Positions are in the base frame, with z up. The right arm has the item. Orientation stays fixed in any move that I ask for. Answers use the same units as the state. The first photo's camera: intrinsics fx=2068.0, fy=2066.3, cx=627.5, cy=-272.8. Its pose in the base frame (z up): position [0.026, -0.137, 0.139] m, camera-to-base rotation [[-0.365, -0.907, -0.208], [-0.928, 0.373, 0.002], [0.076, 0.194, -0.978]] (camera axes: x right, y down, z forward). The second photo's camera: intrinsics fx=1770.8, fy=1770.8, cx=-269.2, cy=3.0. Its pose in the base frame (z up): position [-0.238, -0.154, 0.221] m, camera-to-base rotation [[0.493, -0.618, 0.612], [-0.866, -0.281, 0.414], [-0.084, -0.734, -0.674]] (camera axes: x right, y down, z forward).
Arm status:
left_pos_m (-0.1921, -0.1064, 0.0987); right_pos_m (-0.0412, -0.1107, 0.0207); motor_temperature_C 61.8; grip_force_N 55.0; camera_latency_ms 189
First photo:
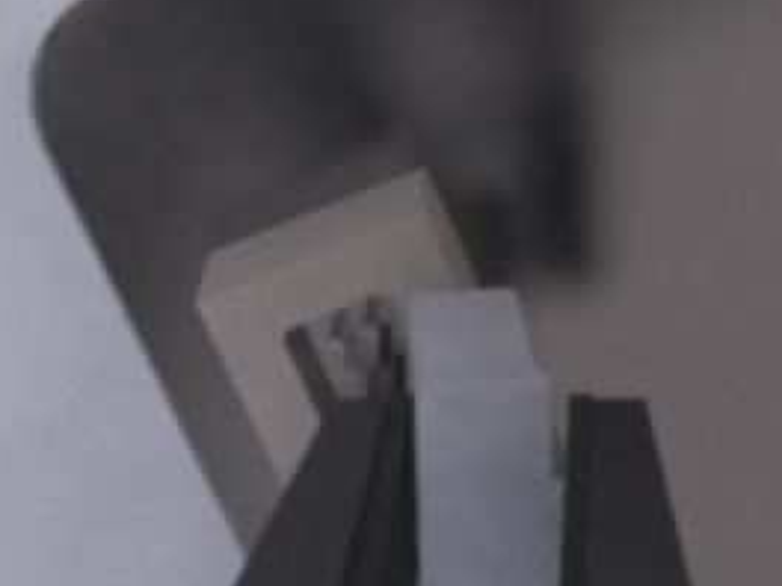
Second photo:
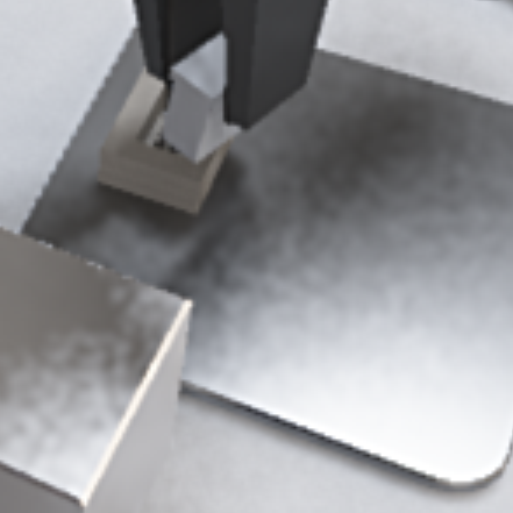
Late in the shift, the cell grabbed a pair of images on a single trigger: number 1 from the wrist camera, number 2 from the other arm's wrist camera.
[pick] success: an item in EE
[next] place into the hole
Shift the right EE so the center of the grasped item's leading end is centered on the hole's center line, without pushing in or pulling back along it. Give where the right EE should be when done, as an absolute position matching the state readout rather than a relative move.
(-0.0402, -0.1050, 0.0207)
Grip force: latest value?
55.0 N
